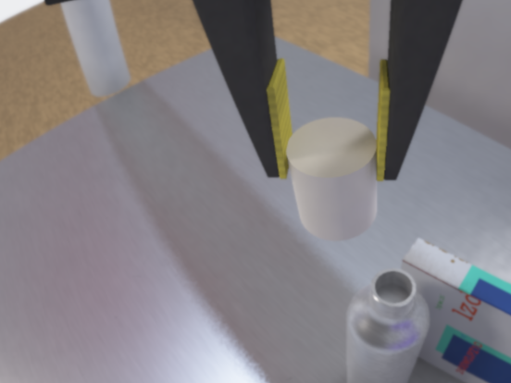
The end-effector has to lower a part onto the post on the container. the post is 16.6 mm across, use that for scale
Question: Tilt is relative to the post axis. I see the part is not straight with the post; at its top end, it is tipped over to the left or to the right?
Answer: It is tipped to the left.

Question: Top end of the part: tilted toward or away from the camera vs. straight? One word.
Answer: toward

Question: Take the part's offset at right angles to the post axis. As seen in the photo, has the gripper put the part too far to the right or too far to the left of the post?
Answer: It has put it too far to the left.
